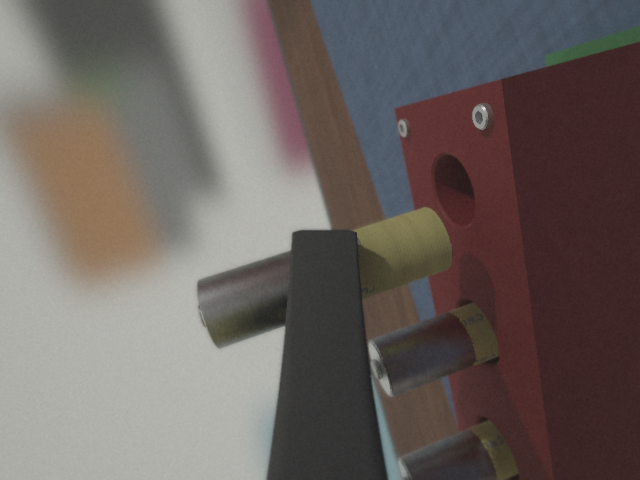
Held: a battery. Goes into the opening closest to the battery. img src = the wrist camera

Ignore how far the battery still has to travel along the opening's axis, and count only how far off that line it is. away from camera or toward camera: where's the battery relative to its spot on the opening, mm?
toward camera, 5 mm
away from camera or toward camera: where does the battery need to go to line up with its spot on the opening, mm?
away from camera, 5 mm
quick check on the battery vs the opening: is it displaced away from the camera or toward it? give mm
toward the camera, 5 mm
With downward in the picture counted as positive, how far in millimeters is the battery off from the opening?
+9 mm
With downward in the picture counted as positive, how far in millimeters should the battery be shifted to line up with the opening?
-9 mm
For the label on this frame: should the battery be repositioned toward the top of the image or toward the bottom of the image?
Top
